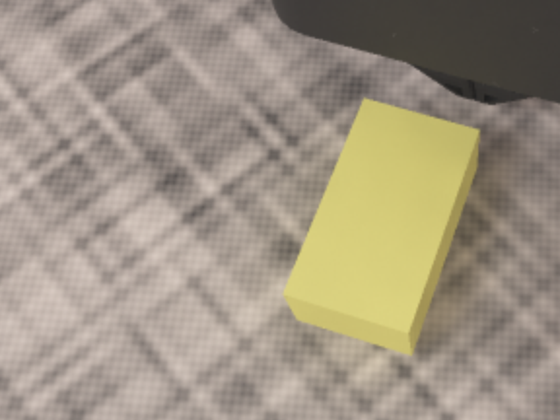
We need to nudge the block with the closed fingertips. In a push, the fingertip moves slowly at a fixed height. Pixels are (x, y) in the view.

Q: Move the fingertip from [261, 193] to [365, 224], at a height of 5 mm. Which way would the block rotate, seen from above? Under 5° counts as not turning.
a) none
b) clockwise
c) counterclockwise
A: a
